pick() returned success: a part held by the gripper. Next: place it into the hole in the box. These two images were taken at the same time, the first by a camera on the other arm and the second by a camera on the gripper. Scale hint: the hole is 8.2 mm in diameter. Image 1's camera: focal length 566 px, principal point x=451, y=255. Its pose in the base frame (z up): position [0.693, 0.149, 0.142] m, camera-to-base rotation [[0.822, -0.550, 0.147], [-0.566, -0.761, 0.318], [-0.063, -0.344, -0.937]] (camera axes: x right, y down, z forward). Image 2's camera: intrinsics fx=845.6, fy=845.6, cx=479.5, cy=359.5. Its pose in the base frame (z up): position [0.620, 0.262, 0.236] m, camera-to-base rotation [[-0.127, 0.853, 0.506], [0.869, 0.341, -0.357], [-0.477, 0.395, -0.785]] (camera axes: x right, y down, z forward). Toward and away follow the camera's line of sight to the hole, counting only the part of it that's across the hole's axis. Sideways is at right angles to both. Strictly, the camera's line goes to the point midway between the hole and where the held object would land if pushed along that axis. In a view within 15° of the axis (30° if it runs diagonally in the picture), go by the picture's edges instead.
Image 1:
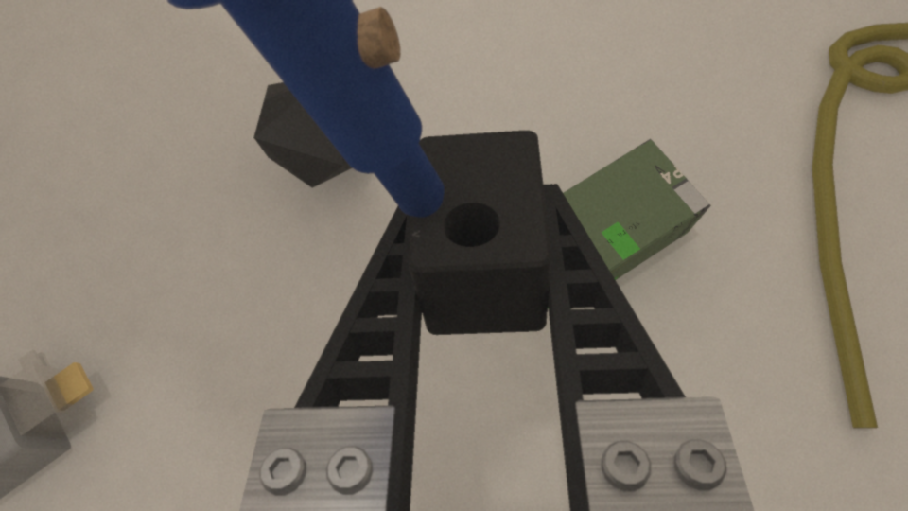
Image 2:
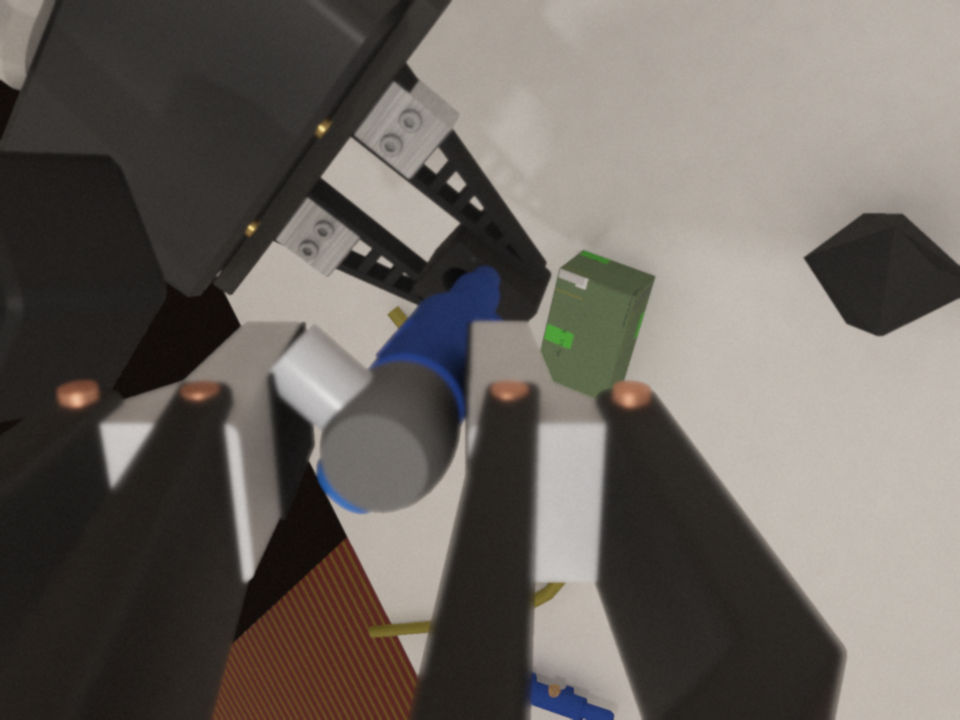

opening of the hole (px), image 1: x=471, y=224
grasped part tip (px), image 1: x=425, y=201
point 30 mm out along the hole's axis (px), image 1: x=450, y=36
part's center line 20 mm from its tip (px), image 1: x=361, y=107
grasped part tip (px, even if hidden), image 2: x=486, y=278
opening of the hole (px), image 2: x=457, y=282
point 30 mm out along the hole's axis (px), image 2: x=419, y=350
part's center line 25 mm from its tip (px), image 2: x=467, y=310
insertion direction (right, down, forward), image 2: [0.26, -0.57, 0.78]
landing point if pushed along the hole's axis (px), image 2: x=487, y=276
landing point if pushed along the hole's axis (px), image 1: x=426, y=205

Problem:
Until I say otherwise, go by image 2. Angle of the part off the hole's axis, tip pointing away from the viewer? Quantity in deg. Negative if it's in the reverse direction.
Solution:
+15

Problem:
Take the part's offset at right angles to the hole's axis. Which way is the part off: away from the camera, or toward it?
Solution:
toward

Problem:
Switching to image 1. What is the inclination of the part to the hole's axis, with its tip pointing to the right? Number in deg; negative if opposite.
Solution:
+15

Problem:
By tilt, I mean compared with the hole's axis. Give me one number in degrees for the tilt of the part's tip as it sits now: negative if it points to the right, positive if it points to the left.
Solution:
-15°

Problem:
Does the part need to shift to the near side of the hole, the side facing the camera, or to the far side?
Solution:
near
